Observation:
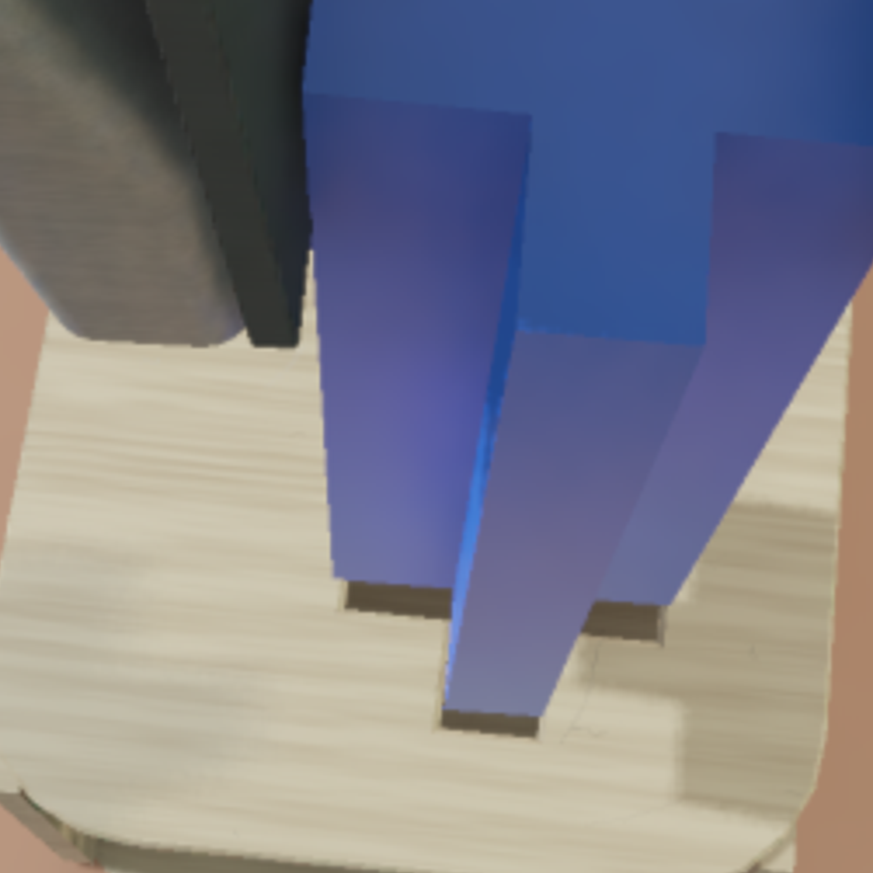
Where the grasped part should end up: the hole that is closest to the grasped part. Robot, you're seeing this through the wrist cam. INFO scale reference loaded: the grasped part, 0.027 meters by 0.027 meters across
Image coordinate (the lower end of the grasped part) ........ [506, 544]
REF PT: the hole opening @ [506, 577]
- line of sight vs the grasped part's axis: 14°
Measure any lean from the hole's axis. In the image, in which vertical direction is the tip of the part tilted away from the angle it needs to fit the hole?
Up
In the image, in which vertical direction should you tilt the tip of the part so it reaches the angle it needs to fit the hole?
Down
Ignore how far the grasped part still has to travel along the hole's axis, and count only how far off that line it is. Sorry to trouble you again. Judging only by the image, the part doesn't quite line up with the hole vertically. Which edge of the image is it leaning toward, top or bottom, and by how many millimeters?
Bottom, 2.8 mm
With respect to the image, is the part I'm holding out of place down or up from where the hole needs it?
down
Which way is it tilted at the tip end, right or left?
left
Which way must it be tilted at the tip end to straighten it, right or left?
right
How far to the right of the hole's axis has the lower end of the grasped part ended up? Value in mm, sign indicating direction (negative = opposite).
-0.4
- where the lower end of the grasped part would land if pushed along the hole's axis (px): [501, 608]
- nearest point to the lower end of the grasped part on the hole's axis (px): [511, 511]
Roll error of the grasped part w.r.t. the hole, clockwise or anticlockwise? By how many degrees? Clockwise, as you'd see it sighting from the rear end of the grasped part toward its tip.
anticlockwise, 2°
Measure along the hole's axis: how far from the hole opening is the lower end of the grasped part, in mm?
Hard to tell from nearly end-on: probably 17 to 39 mm. A side view would settle it.
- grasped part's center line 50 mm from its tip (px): [553, 350]
